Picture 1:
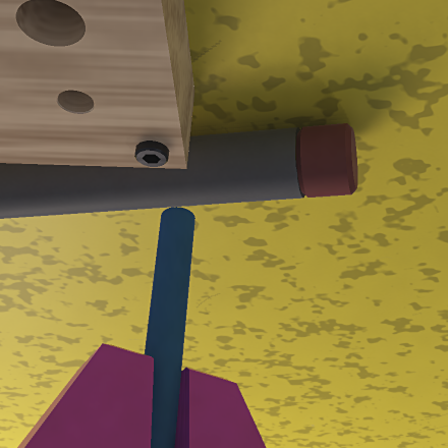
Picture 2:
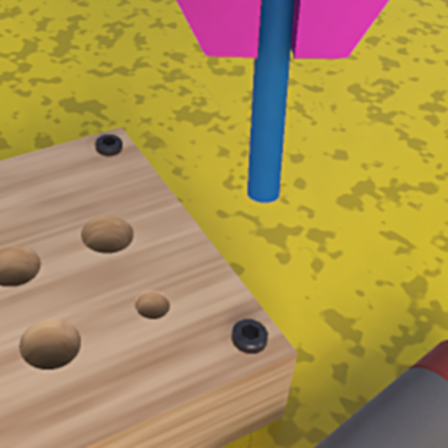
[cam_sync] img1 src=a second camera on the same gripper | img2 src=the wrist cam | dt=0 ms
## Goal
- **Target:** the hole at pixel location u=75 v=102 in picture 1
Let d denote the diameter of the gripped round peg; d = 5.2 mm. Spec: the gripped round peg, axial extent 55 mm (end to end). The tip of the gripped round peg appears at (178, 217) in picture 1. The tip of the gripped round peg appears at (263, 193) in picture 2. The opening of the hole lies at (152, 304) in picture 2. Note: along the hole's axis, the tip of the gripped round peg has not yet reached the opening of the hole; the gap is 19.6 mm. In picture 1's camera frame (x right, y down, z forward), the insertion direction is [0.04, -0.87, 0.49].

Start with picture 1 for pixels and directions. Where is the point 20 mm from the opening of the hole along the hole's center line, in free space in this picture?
(55, 209)
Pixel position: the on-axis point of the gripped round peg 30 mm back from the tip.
(159, 398)
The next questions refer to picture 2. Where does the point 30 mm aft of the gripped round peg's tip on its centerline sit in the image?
(274, 17)
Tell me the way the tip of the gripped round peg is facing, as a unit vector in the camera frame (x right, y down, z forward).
[0.02, 0.89, 0.46]
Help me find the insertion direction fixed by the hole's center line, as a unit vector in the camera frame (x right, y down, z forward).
[-0.03, 0.82, 0.57]
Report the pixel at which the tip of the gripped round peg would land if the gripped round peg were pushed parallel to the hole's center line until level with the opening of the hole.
(250, 277)
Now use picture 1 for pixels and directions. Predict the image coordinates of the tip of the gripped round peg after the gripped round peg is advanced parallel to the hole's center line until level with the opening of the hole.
(189, 113)
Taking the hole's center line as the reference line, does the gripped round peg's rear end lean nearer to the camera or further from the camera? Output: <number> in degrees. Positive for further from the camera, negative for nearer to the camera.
-8
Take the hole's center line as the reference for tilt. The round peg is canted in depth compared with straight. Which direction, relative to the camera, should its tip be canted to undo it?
Toward the camera
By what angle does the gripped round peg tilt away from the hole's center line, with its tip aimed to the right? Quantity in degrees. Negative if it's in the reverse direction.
1
